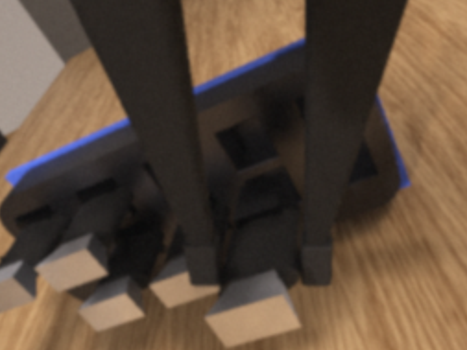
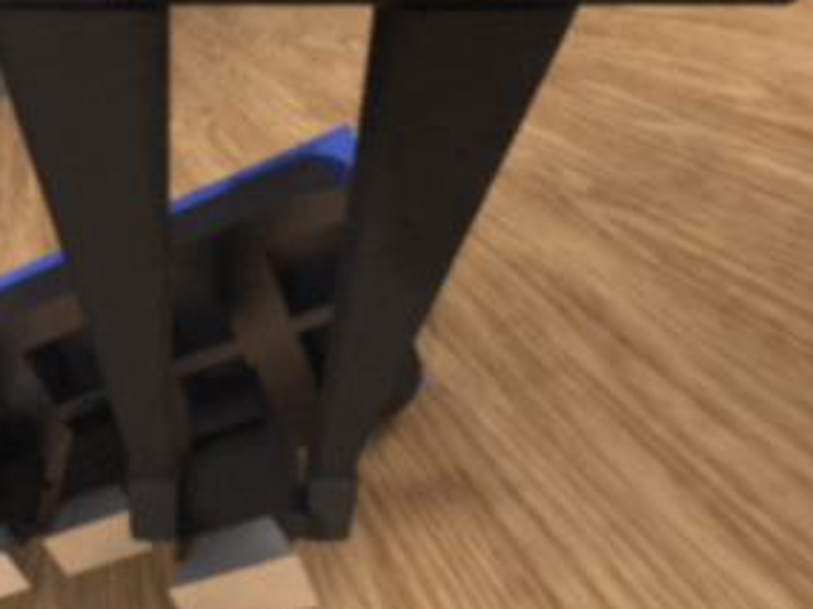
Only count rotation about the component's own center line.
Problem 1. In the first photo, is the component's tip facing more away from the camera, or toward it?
away

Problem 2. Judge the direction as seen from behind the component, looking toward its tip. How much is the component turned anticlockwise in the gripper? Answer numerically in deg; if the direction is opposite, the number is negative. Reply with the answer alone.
23

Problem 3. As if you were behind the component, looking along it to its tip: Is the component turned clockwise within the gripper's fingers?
no

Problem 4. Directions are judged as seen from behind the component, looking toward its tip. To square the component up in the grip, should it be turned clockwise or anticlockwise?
clockwise
